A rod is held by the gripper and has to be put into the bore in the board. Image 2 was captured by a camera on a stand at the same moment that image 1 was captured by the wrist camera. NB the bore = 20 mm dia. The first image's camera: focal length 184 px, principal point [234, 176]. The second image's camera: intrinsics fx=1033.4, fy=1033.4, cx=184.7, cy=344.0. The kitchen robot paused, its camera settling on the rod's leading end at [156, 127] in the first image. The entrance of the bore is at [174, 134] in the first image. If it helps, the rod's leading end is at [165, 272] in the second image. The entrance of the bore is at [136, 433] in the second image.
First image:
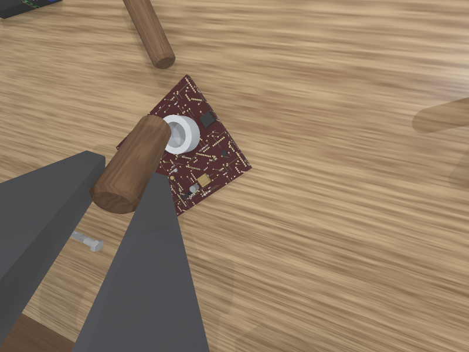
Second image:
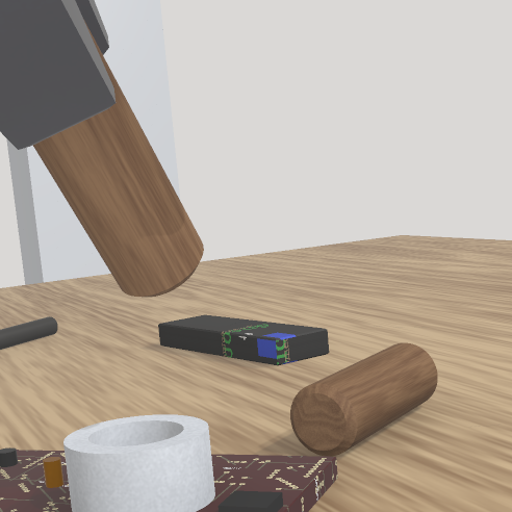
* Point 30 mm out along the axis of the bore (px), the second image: [120, 289]
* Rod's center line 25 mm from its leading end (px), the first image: [141, 154]
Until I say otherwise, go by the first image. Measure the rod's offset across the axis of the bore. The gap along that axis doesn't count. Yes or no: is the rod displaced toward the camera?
Yes
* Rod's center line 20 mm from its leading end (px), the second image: [119, 191]
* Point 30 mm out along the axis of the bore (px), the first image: [147, 136]
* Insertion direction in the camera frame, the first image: [0.26, -0.24, 0.93]
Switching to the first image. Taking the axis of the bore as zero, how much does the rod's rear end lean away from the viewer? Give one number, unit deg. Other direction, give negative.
-14
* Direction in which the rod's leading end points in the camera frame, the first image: [0.00, -0.71, 0.70]
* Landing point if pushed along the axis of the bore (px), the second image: [182, 435]
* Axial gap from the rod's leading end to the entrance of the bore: 33.2 mm
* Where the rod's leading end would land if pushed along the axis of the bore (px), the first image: [185, 127]
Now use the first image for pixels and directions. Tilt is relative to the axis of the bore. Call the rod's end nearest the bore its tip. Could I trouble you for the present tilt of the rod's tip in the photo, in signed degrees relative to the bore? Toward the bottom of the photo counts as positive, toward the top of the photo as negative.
-31°
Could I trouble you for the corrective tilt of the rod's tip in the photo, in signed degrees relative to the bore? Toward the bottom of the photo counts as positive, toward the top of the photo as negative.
+31°
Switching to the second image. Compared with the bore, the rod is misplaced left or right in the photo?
Right
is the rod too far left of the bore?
no
